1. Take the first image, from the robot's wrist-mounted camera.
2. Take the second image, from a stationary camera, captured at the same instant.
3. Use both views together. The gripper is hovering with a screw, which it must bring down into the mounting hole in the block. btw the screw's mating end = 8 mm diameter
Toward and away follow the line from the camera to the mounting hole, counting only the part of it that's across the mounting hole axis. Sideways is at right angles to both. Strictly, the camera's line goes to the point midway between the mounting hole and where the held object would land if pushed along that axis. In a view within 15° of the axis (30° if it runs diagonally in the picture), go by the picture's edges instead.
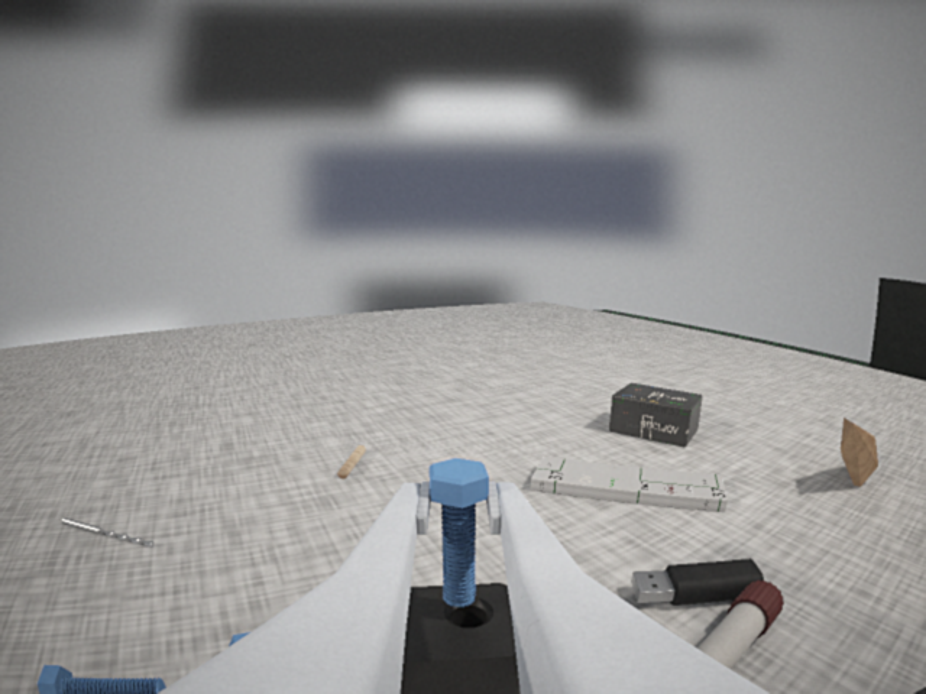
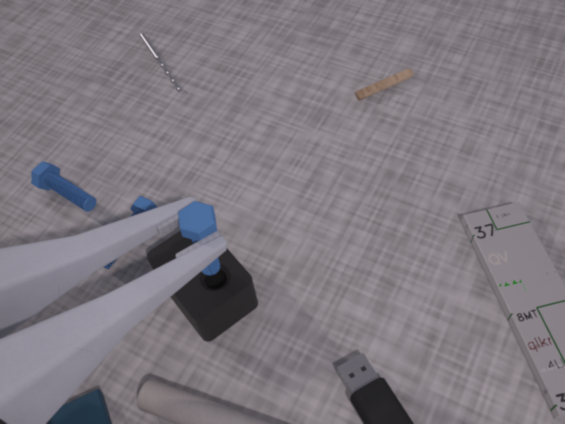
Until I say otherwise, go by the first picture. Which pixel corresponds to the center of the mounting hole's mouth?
(468, 611)
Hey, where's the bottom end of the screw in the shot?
(459, 598)
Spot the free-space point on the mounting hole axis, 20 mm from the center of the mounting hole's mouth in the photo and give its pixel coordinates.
(469, 548)
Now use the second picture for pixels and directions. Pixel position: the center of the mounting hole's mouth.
(215, 277)
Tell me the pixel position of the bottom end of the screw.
(210, 267)
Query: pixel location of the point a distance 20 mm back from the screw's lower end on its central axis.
(202, 239)
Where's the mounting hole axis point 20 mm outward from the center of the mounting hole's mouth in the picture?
(206, 252)
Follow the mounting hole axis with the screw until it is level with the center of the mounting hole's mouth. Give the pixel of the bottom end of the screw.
(212, 272)
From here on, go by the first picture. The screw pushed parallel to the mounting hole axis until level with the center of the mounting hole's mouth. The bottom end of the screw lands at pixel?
(459, 611)
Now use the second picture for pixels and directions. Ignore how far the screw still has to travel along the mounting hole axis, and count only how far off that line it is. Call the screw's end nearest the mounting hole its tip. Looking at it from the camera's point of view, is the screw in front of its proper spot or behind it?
behind
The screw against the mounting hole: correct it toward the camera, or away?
toward the camera
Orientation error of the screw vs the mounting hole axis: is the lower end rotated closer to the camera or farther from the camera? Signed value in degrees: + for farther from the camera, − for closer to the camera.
-0.6
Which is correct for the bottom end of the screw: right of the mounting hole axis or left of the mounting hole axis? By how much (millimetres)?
0.4 mm left
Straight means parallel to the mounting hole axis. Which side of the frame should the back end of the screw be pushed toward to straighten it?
Left
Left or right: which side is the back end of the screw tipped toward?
Right
